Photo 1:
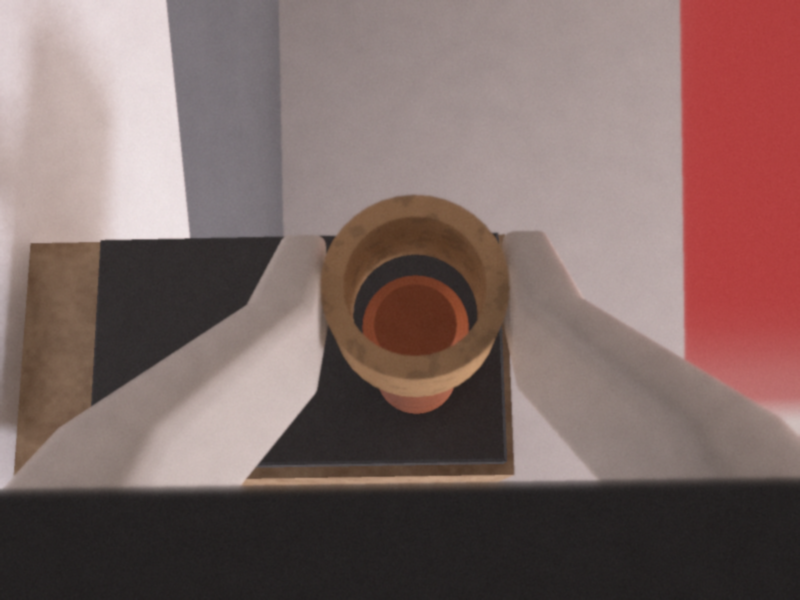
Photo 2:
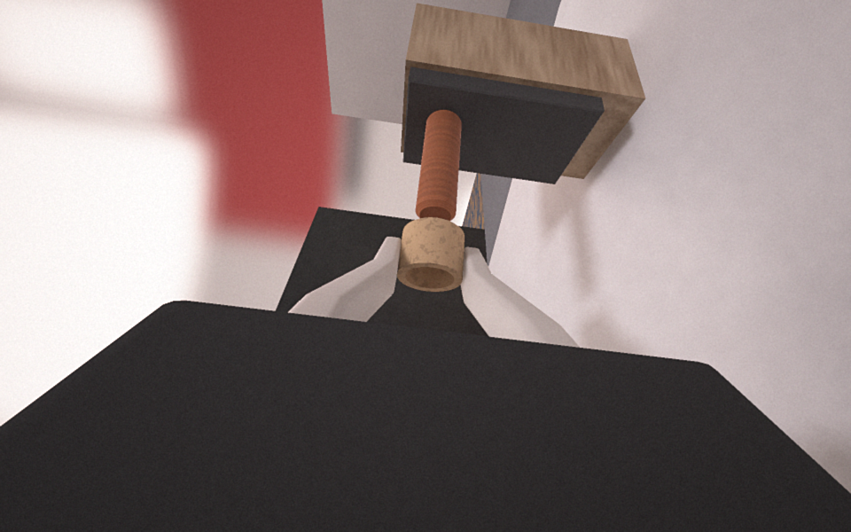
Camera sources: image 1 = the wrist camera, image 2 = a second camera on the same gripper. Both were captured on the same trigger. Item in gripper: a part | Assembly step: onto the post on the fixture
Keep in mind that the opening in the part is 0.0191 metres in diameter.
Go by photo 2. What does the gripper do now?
It's lined up and straight, so guide it straight on.
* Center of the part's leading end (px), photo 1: [415, 314]
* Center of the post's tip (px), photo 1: [415, 324]
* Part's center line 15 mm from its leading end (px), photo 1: [414, 293]
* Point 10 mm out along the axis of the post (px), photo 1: [415, 311]
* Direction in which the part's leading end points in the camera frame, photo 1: [0.02, 0.21, 0.98]
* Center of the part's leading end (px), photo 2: [433, 235]
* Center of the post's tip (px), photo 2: [435, 216]
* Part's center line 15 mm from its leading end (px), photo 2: [430, 267]
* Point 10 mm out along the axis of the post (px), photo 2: [433, 236]
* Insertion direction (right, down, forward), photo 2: [0.09, -0.89, 0.46]
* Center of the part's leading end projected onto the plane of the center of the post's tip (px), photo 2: [435, 215]
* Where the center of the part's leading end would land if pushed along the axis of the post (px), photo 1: [415, 326]
